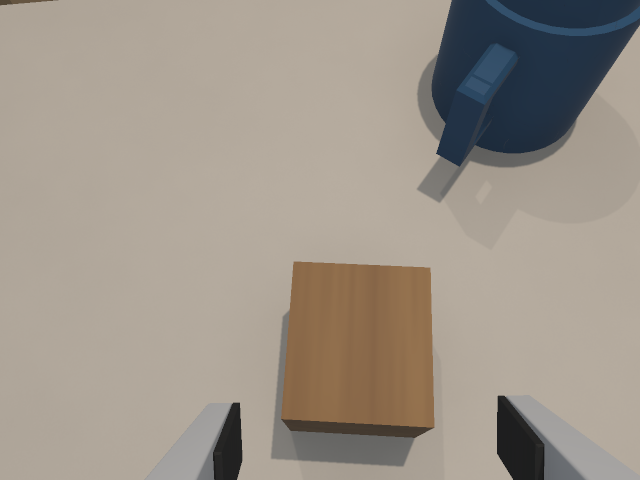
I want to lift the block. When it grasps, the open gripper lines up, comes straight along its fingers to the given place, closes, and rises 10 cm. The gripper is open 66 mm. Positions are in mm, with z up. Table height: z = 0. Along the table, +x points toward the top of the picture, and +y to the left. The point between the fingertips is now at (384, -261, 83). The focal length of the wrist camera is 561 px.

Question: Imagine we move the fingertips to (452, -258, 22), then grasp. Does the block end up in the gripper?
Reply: Yes.

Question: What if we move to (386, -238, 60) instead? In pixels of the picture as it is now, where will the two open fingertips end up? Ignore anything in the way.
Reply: (177, 428) and (397, 422)

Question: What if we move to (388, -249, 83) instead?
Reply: (197, 415) and (448, 409)

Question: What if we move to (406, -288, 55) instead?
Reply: (342, 366) and (550, 360)

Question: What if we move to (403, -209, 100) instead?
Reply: (26, 345) and (293, 338)

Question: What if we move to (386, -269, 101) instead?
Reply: (265, 412) and (553, 405)
